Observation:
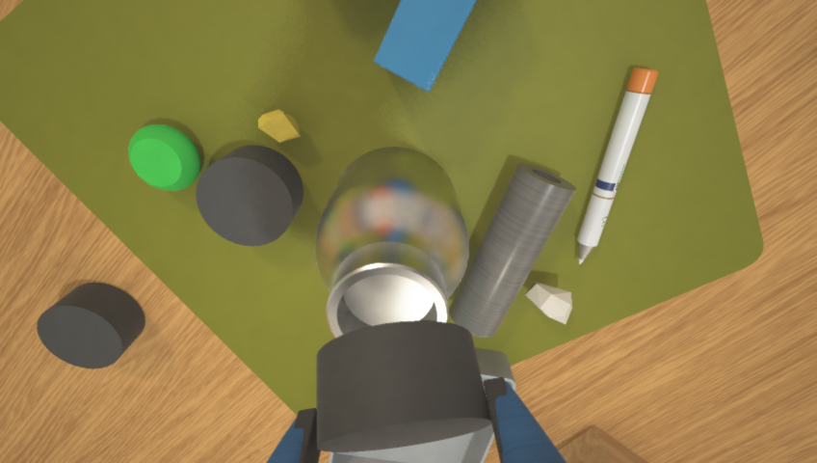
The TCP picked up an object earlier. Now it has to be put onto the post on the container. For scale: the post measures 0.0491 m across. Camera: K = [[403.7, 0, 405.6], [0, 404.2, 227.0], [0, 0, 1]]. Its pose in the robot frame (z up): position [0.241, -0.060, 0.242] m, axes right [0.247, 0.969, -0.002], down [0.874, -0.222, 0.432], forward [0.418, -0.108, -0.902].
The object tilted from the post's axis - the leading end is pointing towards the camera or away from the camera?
Towards
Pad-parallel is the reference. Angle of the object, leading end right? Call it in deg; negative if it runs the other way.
-1
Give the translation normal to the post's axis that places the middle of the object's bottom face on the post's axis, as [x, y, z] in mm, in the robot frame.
[0.1, -4.0, 0.0]
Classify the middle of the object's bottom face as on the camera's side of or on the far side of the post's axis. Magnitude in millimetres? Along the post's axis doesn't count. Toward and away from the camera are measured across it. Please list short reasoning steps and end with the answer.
Leading end at (395, 350), post at (387, 317)
Gap along the axis ≈ 19.5 mm
Pushed straight on, it lands at (396, 315)
Its miss has a component of 2.6 px towards the camera
Scale that way ≈ 2.03 px/mm
Offset = 2.6 / 2.03 = 1.3 mm
Answer: 1.3 mm to the camera's side
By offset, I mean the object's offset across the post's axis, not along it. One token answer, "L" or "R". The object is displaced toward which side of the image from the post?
R
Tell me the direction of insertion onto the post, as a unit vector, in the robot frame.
[0.00, 0.00, -1.00]
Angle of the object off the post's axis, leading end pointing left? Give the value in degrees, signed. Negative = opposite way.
+9
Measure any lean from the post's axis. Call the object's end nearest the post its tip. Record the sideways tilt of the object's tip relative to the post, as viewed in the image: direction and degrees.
Left, 9°
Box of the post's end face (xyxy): [328, 266, 445, 362]
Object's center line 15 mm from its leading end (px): (400, 394)
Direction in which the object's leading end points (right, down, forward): [-0.13, -0.82, 0.55]
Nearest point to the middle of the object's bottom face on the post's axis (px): (384, 352)
